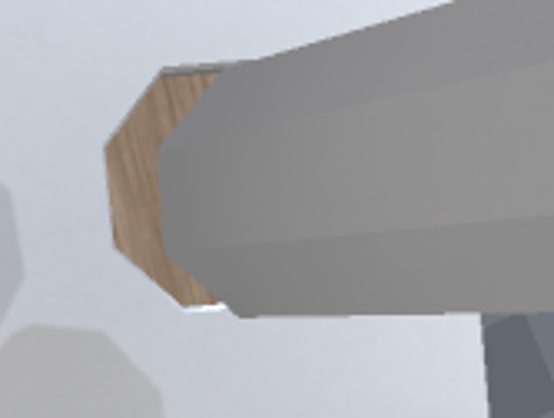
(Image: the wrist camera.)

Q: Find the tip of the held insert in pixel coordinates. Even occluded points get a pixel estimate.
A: [272, 190]

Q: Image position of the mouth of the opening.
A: [220, 185]

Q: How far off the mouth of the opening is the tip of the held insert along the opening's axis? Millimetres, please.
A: 8.9 mm

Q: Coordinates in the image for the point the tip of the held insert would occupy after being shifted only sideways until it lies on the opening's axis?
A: [295, 168]

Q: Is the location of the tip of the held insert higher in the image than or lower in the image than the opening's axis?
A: Lower

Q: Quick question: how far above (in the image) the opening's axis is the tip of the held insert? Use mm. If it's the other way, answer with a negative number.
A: -1.0

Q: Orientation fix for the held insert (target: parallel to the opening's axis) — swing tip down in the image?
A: Yes

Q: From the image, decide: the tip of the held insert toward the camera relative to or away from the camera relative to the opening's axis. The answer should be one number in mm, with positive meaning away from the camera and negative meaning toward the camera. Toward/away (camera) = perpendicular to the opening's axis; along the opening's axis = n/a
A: -1.8

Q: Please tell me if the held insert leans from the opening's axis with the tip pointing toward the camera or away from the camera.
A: Away

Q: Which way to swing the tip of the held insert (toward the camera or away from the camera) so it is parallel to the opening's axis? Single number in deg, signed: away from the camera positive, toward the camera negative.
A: -7
